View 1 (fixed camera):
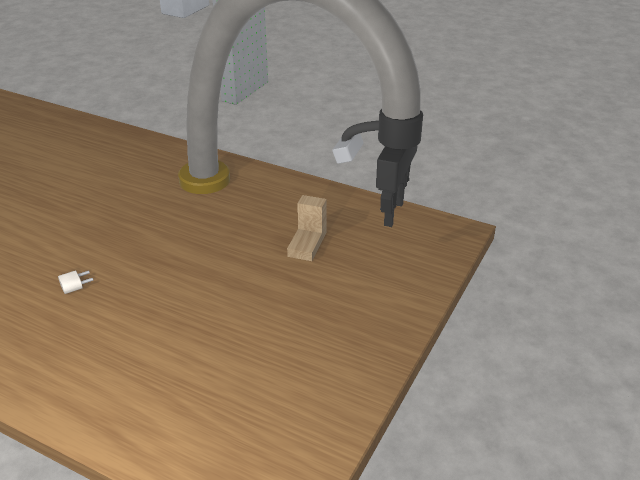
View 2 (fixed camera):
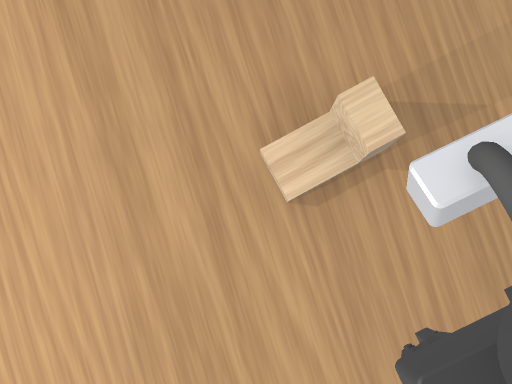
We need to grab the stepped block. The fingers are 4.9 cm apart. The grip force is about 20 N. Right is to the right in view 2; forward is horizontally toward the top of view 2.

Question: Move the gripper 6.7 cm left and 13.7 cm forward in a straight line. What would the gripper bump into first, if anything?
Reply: Nothing
